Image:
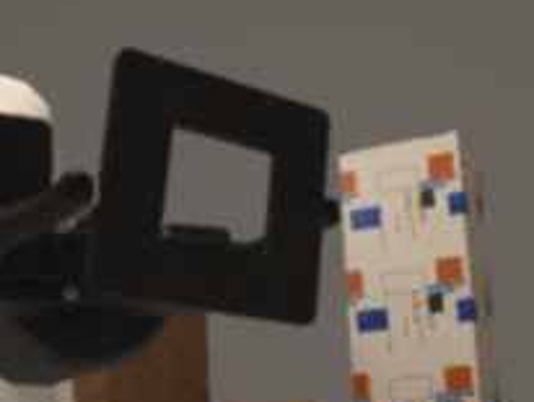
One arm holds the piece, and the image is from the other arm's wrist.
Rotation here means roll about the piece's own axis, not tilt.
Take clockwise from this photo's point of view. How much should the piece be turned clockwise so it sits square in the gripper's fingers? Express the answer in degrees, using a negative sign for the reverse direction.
-8
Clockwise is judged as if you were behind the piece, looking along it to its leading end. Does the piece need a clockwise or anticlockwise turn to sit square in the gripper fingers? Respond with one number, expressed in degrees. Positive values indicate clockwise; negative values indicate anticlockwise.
8
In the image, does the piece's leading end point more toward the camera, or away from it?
toward
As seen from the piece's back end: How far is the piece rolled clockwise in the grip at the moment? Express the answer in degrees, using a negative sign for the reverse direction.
-8
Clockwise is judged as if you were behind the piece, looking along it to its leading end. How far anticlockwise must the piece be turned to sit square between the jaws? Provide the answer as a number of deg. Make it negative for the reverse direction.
-8
